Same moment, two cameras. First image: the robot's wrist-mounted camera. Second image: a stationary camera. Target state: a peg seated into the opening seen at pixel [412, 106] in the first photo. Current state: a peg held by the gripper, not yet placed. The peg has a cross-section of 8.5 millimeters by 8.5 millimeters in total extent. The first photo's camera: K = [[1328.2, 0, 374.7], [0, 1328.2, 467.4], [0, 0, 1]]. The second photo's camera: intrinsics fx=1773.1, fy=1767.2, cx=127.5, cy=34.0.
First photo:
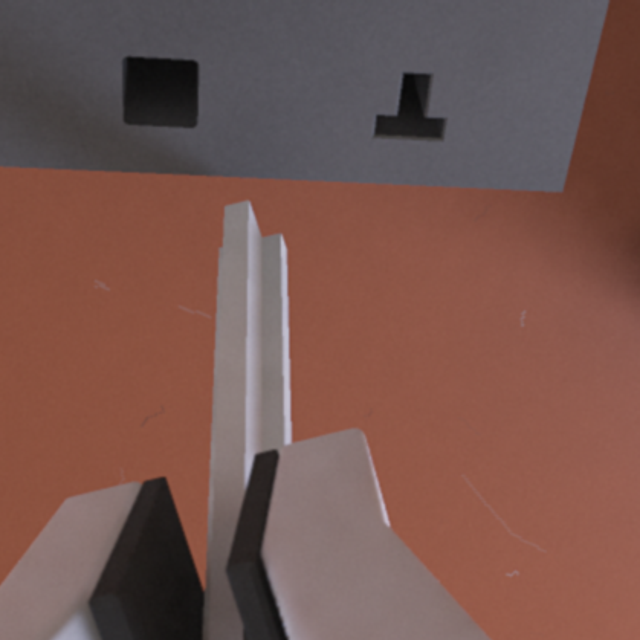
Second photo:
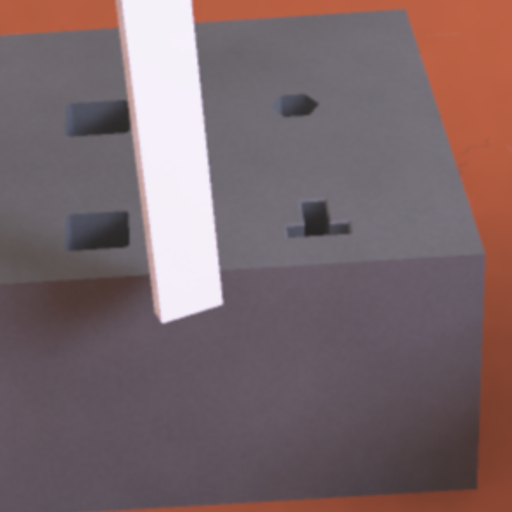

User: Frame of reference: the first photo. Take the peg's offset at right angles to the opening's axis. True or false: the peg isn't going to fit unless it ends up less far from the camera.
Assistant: True
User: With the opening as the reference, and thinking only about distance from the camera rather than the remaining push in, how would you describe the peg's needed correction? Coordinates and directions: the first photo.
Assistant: Closer to the camera
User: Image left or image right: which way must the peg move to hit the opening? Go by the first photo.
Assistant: Image right
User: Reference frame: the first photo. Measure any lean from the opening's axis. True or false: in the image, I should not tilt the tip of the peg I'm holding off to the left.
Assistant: False
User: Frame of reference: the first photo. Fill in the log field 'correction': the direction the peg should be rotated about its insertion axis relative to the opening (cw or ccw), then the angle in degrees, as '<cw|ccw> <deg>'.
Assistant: cw 19.7
